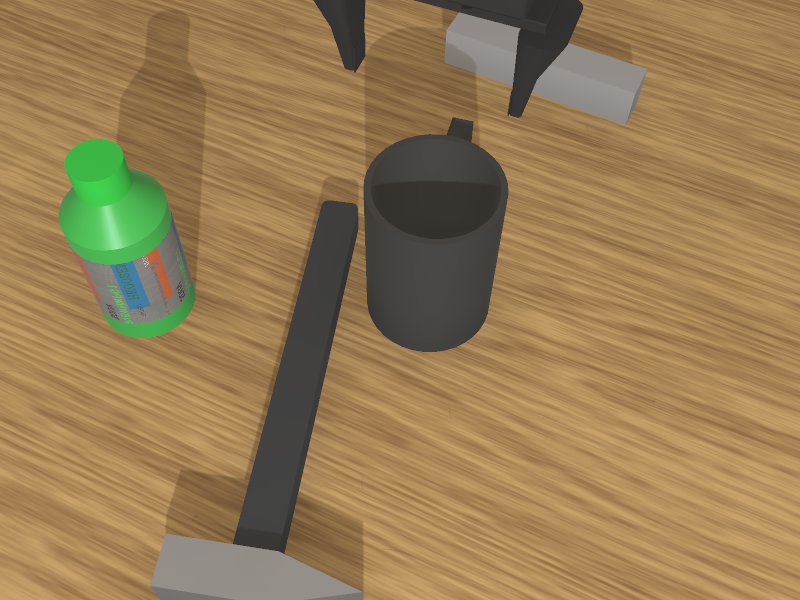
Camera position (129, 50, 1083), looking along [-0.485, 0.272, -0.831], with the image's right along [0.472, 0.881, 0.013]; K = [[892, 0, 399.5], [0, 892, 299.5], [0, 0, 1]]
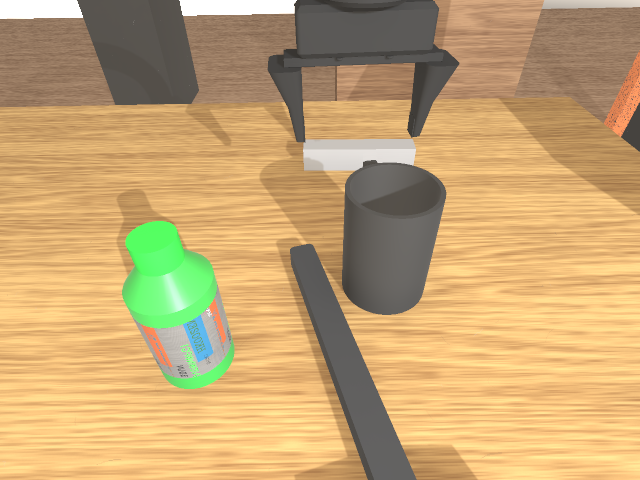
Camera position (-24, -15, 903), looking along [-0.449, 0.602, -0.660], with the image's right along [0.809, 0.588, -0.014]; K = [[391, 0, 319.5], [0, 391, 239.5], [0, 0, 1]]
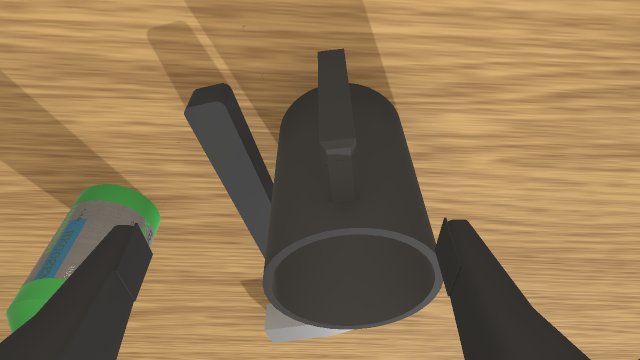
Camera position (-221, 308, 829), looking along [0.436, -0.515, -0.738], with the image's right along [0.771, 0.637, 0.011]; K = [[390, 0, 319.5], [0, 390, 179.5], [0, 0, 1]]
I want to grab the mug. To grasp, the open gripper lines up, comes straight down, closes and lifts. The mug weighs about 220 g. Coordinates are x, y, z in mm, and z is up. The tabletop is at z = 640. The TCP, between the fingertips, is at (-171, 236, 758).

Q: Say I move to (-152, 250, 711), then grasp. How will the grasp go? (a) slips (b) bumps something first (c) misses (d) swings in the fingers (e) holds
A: e
